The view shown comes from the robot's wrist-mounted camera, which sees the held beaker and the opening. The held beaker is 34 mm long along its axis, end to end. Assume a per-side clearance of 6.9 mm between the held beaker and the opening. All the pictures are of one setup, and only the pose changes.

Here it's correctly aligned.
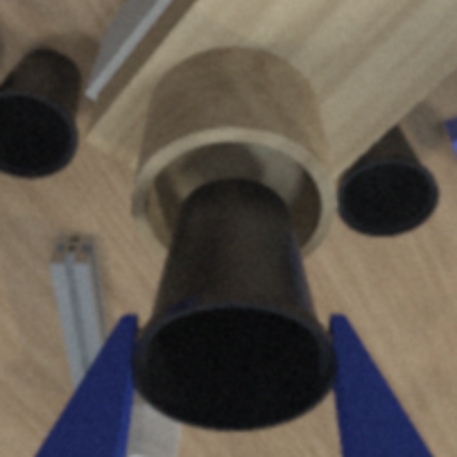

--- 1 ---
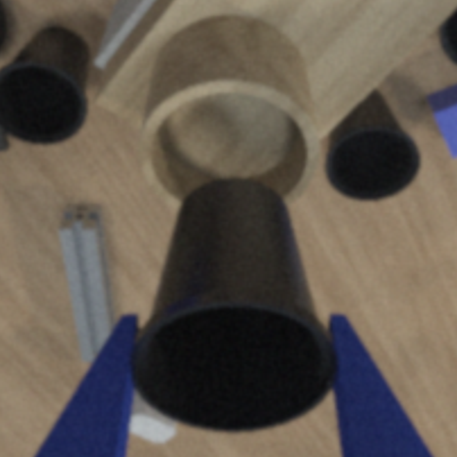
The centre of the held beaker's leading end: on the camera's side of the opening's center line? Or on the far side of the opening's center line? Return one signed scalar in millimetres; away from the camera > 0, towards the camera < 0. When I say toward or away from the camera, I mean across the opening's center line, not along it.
-2

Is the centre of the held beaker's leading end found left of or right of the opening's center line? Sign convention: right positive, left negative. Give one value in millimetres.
1

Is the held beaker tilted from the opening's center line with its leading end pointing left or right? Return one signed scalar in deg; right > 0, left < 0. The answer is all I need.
-0.1
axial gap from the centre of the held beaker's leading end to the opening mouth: 23 mm

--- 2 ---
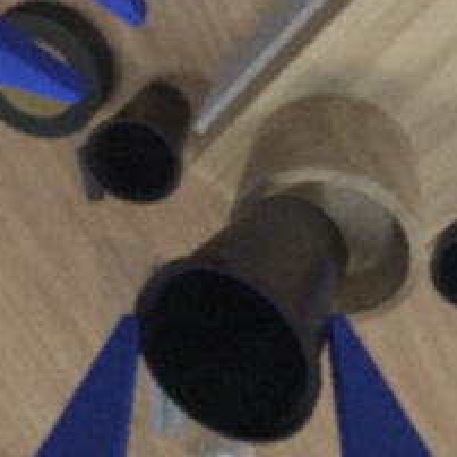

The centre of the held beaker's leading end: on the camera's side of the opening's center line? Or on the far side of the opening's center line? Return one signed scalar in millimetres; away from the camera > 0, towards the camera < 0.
-6

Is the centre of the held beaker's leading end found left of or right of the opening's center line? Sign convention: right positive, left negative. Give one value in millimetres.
-6

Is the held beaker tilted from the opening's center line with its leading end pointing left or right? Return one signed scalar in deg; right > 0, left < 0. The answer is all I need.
15.3
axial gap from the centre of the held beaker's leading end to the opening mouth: 6 mm

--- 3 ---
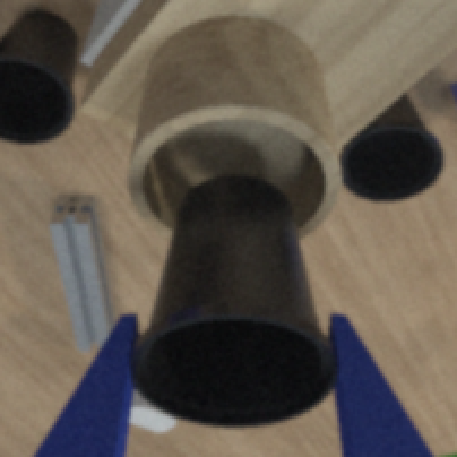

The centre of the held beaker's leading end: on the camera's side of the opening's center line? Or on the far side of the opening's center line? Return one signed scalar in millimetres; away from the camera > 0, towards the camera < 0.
6

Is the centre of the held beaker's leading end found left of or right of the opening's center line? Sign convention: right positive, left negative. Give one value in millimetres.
0

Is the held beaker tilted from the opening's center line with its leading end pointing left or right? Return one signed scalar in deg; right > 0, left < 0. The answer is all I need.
0.4
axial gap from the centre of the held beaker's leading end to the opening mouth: 2 mm

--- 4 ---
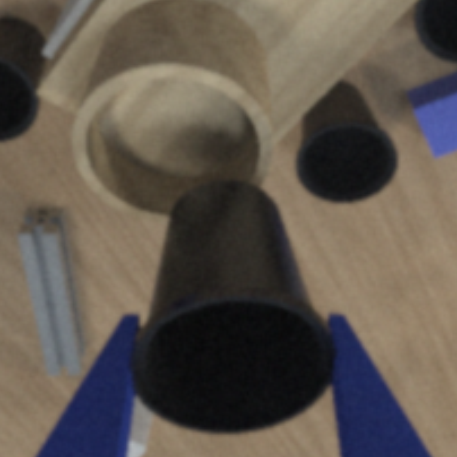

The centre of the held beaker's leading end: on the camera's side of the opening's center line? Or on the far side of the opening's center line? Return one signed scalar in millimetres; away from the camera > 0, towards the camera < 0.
10

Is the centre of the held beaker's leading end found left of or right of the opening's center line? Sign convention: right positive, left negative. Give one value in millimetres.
12

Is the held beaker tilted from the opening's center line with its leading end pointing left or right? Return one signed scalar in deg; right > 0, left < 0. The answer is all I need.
-3.1
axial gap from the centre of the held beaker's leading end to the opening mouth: 11 mm

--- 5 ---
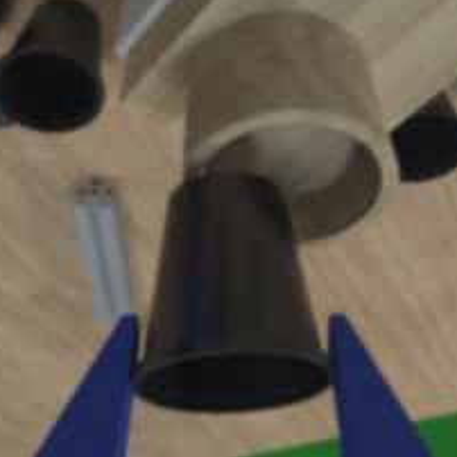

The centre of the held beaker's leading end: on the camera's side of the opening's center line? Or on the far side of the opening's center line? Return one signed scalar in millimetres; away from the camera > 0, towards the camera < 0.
1

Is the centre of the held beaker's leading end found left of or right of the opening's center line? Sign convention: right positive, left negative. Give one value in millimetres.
-13

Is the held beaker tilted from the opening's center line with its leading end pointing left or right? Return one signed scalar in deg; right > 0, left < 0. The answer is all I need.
-0.8
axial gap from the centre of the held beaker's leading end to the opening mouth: 2 mm

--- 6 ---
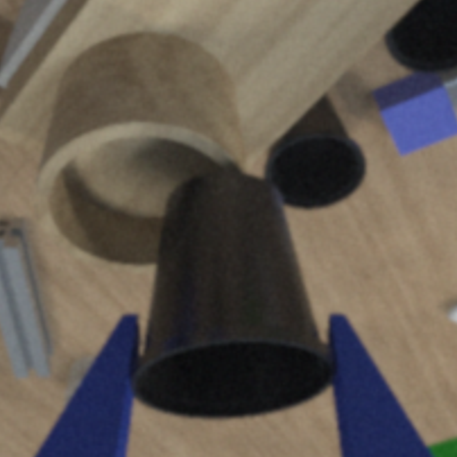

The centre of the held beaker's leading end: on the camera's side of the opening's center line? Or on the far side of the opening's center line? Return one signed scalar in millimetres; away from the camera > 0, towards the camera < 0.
-1

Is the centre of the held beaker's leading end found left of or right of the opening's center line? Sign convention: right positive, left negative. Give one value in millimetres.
16

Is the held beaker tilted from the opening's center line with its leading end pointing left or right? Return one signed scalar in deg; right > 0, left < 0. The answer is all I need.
0.5
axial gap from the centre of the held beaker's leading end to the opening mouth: 2 mm

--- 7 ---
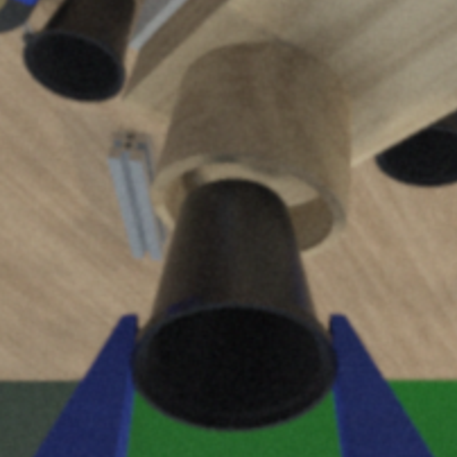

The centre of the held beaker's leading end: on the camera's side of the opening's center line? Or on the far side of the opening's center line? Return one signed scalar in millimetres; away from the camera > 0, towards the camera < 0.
-5

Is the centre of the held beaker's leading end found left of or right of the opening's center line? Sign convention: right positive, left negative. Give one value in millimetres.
-3

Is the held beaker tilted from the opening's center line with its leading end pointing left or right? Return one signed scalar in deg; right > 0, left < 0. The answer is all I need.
-7.4
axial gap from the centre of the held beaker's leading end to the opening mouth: 5 mm
